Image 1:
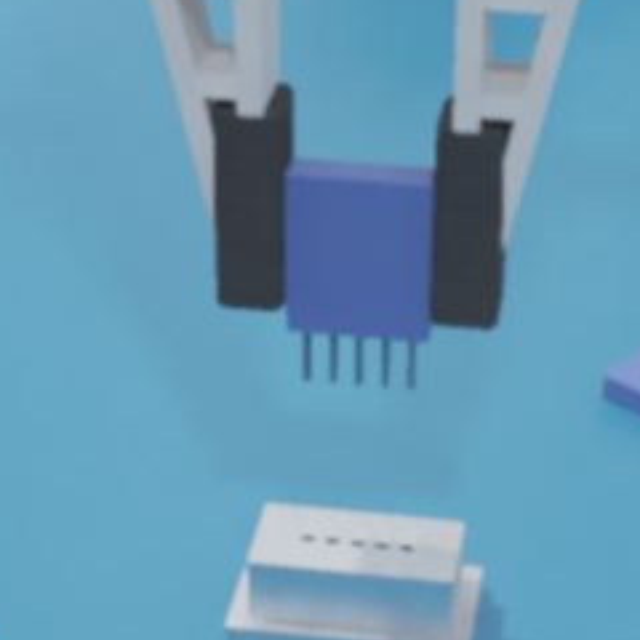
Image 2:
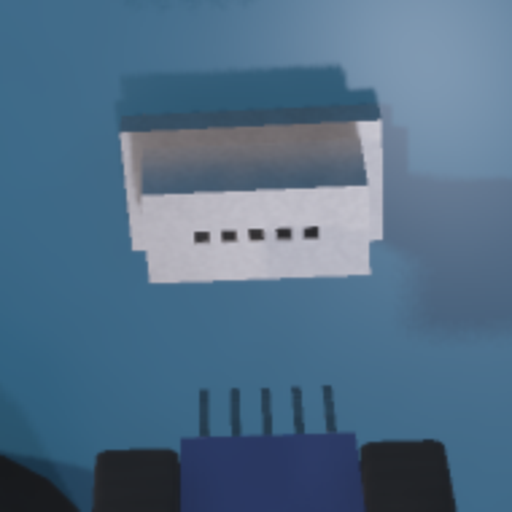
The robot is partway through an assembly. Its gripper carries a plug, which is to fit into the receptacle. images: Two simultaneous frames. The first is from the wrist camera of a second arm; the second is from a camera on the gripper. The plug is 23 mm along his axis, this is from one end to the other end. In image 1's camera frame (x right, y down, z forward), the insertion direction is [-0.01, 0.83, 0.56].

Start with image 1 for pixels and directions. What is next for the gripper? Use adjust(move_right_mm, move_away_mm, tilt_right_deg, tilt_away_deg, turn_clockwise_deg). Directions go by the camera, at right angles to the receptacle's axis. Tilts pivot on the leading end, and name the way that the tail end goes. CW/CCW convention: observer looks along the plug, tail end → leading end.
adjust(0.1, 0.1, 0, 0, 0)
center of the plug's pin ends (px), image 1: (359, 383)
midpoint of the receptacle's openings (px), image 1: (357, 541)
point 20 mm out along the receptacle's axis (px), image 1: (360, 372)
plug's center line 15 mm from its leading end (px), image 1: (361, 244)
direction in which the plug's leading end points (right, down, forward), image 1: [-0.01, 0.83, 0.56]
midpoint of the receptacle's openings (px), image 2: (256, 235)
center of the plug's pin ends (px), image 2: (265, 390)
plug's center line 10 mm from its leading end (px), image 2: (271, 490)
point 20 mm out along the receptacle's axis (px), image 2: (267, 401)
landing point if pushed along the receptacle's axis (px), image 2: (255, 236)
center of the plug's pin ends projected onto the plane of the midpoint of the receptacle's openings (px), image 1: (356, 542)
